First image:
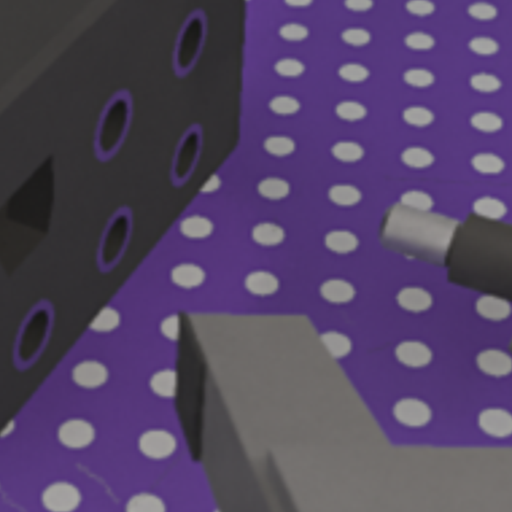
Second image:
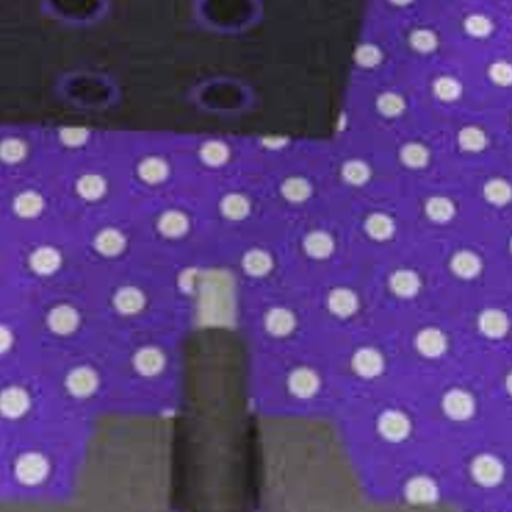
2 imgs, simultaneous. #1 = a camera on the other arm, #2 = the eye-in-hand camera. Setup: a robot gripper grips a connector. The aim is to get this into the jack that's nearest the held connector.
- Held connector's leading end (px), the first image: (384, 223)
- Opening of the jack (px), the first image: (186, 155)
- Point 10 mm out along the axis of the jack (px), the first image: (233, 171)
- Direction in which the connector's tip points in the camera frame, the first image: [-0.86, -0.30, 0.42]
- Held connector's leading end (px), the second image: (215, 273)
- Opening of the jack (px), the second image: (222, 96)
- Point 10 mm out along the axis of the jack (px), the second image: (221, 138)
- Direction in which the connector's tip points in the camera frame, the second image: [0.00, -0.93, 0.36]
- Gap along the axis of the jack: 40.3 mm
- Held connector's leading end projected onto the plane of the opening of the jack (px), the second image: (222, 97)
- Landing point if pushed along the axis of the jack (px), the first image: (186, 155)
